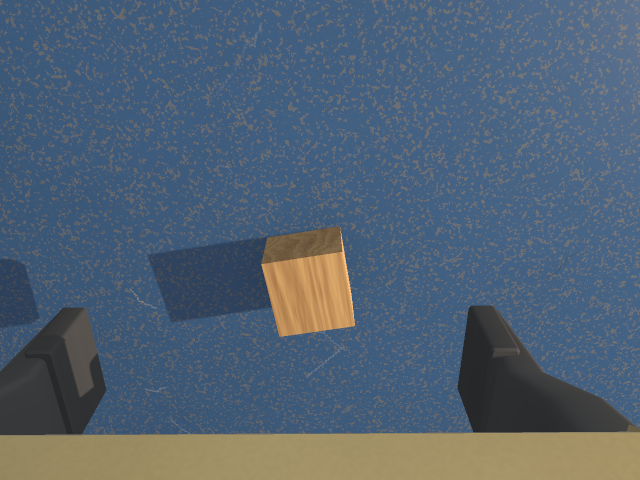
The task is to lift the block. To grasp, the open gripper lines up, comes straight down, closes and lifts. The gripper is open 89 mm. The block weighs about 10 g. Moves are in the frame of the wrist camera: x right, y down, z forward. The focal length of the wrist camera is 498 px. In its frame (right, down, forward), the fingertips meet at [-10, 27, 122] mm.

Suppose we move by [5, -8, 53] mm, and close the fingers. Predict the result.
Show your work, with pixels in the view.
Open fingertips: [178, 293] and [432, 292]
Their height above the table: 18 mm
Way in: clear.
The fingers overlap it by 4 mm from their tips.
Width at the pads: 29 mm
Once gripped, the pads press on it head-on.
Weight: about 10 g
Center of mass: [310, 280], 1 mm horizontally from the middle of where it's gripped
The pads can hold that.
Answer: It's held firmly, and lifts cleanly.

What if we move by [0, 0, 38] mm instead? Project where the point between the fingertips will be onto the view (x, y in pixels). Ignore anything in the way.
[289, 323]

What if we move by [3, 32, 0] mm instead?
[291, 479]

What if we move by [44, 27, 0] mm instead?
[458, 460]
